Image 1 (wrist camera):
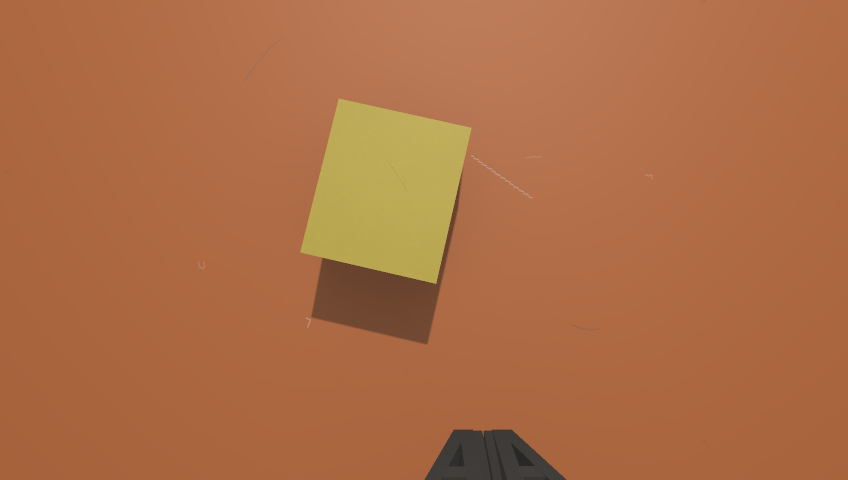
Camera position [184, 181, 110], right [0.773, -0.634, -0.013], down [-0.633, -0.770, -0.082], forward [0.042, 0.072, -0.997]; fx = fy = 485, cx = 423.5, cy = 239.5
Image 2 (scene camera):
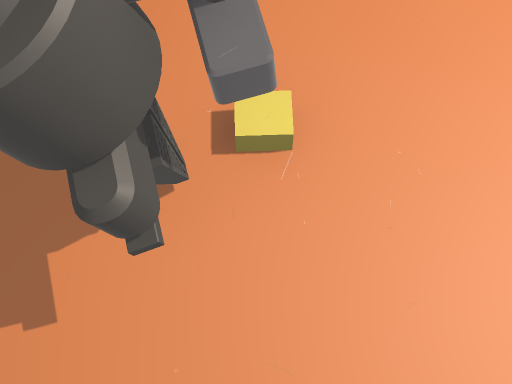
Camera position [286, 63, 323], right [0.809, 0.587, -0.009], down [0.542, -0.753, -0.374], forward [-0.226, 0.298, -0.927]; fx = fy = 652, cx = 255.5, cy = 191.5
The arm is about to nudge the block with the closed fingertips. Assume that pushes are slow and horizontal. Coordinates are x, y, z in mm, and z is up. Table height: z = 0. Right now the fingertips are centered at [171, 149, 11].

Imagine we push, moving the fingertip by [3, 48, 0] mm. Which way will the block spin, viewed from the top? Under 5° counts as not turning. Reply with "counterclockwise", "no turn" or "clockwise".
clockwise

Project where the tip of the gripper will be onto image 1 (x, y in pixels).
[344, 247]

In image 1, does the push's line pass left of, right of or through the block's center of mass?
Left of it
